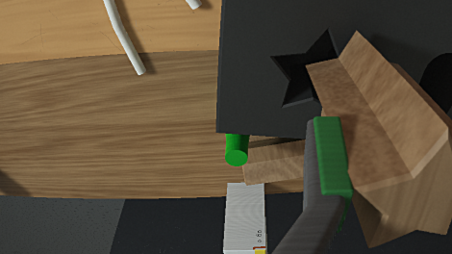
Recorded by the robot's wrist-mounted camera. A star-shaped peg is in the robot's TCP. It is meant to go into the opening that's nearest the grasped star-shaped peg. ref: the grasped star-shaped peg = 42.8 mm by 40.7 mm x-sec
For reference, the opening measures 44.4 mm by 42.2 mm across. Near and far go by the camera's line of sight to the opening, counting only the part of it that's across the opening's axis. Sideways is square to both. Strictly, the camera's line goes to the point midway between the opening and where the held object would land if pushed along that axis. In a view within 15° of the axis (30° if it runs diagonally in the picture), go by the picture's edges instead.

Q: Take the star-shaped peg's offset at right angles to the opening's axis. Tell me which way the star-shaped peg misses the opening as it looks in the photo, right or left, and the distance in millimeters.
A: Right, 14.1 millimeters
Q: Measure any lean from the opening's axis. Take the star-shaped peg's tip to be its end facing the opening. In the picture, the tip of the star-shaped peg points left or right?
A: left
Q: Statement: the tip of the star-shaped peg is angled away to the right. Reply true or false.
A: false
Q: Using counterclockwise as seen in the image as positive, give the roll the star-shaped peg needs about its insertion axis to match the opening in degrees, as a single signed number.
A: -7
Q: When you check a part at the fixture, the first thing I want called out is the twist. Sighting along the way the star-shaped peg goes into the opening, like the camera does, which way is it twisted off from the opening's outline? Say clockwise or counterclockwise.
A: counterclockwise
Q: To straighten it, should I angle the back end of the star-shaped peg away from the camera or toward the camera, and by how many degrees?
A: Away from the camera, 6 degrees
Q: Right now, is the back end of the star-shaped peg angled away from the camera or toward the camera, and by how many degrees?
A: Toward the camera, 6 degrees
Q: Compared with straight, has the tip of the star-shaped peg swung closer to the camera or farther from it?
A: farther
